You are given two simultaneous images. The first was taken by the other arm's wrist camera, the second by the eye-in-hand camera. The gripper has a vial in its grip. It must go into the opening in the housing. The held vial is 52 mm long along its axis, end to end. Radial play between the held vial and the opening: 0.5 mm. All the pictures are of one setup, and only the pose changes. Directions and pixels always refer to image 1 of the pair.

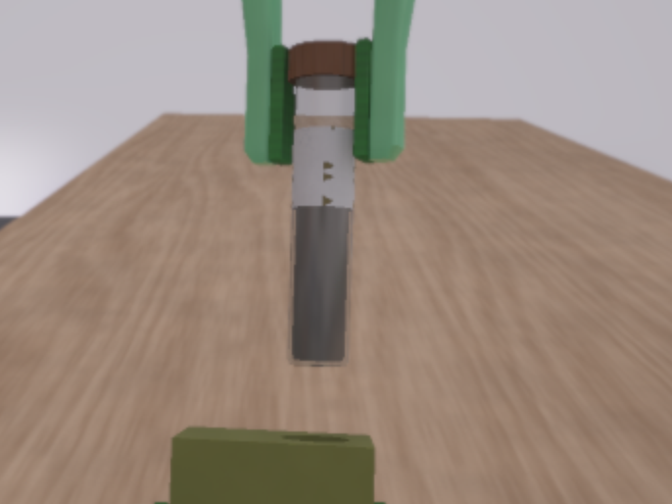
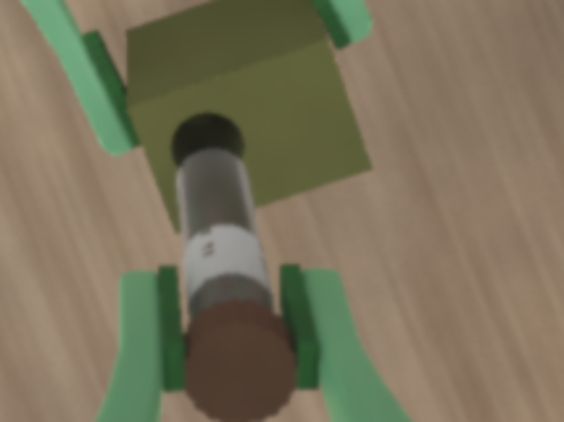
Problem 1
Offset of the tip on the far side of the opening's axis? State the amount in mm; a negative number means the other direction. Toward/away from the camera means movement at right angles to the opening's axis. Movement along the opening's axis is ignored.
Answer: 0.0
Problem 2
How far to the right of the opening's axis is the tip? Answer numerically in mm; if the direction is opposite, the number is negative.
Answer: 0.0
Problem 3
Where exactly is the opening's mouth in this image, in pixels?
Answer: [315, 438]

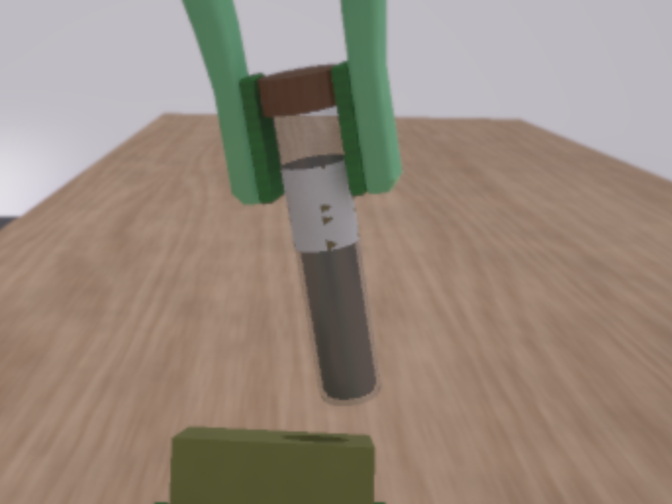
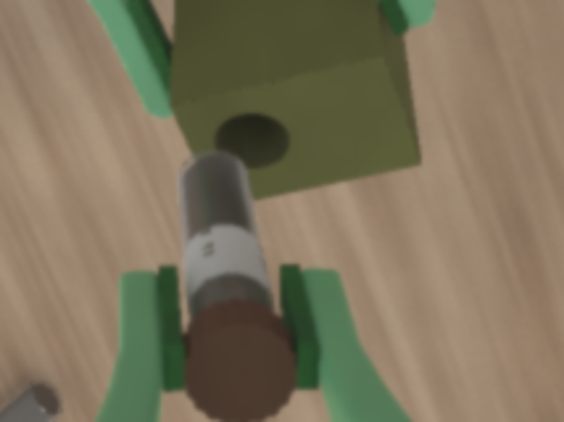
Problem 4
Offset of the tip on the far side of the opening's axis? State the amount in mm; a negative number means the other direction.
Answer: -1.4
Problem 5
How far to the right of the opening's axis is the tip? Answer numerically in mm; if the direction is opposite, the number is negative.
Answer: +5.5
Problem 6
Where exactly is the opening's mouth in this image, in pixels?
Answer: [315, 438]

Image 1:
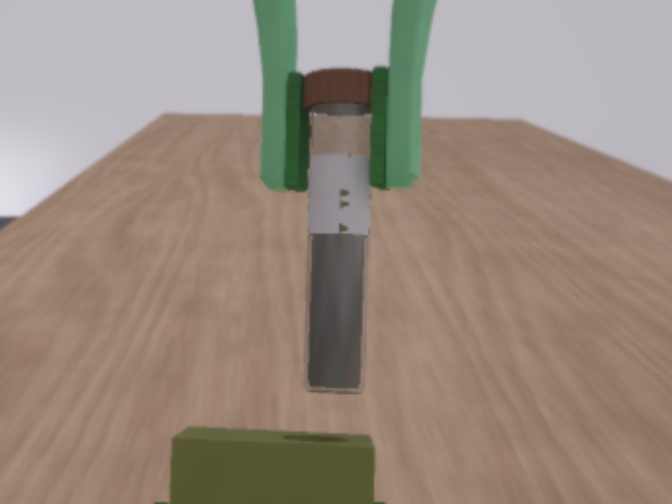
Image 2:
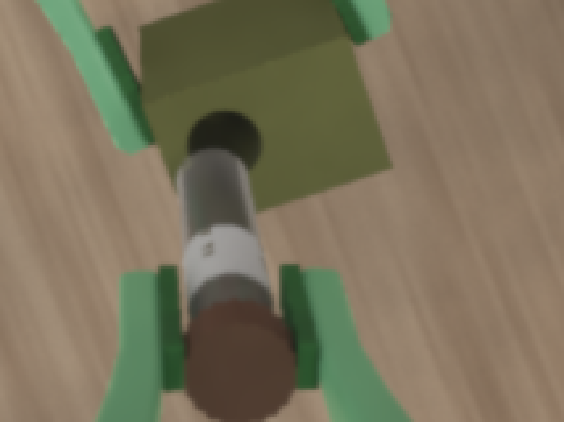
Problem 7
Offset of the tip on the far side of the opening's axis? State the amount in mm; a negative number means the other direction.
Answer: +1.1
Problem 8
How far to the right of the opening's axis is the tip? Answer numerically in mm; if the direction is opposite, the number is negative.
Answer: +2.7
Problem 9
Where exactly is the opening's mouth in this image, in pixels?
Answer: [315, 438]
